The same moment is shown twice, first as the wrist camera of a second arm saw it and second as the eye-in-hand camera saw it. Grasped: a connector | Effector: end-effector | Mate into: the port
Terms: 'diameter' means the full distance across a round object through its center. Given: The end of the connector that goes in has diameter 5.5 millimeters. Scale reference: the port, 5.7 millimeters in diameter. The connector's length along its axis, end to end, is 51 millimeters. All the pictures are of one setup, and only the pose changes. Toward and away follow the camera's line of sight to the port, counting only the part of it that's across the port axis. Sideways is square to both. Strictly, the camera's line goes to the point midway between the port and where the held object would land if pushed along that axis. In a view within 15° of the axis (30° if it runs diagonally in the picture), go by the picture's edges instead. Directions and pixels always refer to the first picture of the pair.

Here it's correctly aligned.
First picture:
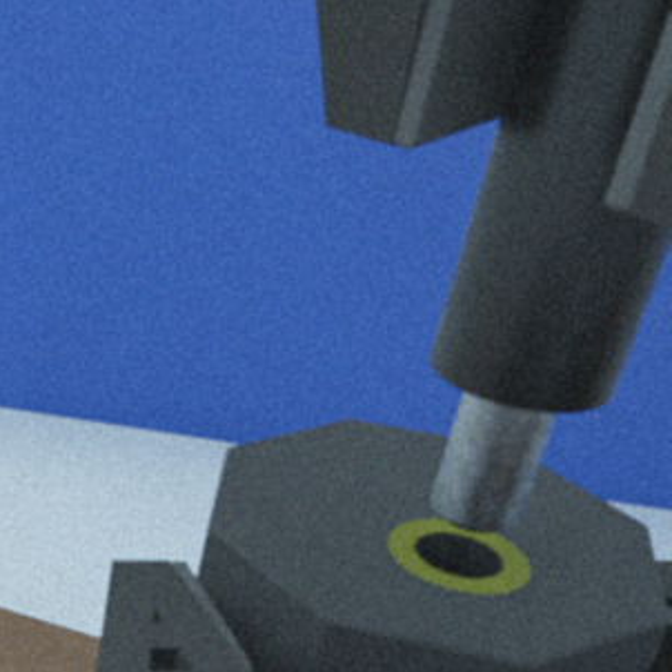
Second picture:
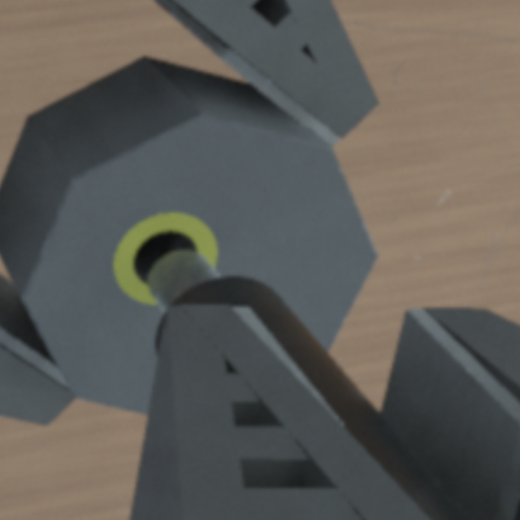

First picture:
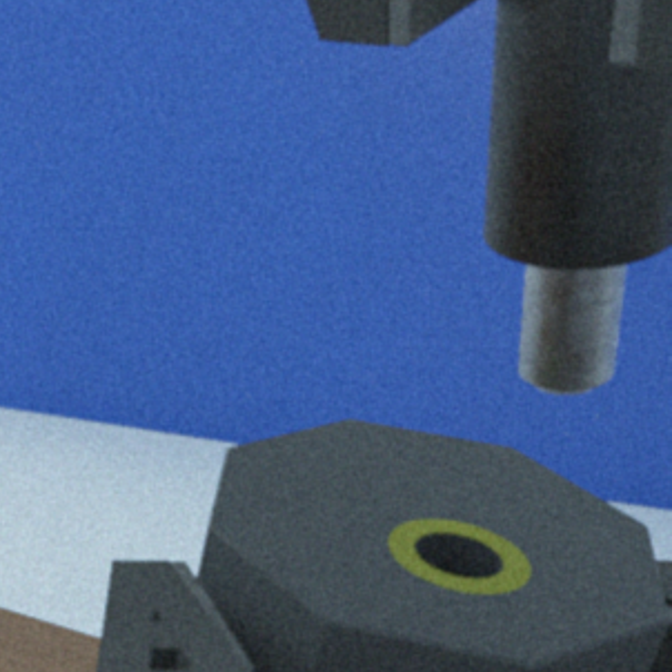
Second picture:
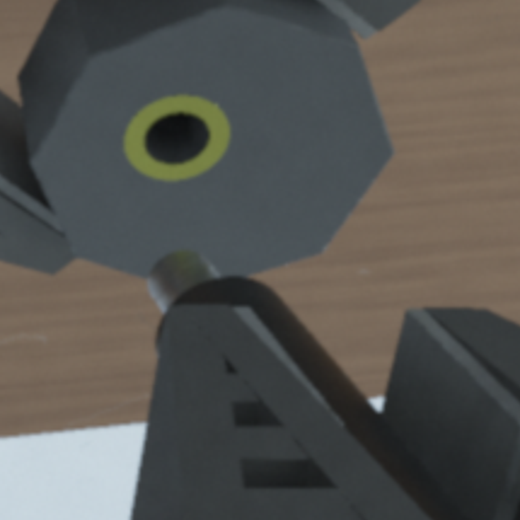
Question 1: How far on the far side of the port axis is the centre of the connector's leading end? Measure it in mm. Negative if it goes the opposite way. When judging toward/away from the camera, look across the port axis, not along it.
6

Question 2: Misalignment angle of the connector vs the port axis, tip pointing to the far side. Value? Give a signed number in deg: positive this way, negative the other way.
9
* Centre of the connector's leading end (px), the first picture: (564, 379)
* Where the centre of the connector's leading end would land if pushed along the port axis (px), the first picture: (512, 524)

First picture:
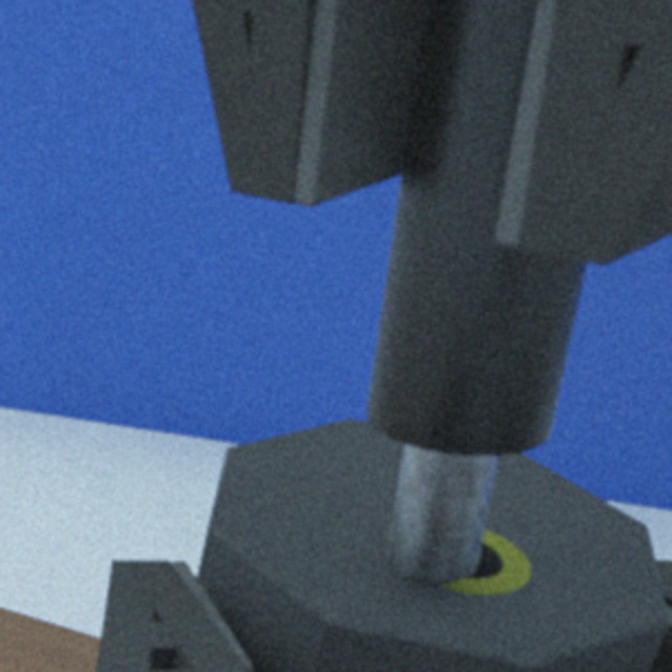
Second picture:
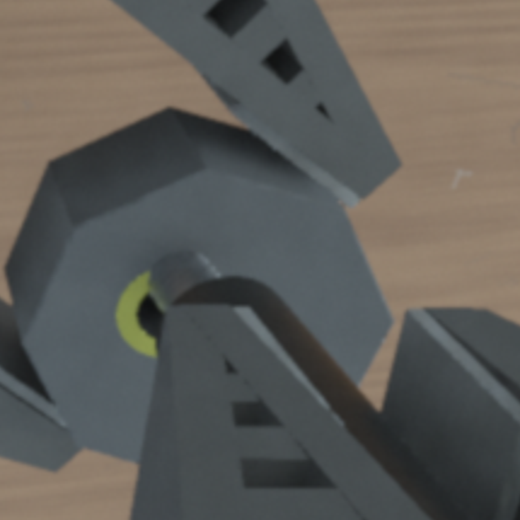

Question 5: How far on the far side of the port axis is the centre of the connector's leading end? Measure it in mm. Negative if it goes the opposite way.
-4

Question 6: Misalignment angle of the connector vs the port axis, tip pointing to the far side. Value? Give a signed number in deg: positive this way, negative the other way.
-3
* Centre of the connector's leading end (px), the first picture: (429, 570)
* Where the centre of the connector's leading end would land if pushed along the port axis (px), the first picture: (427, 575)
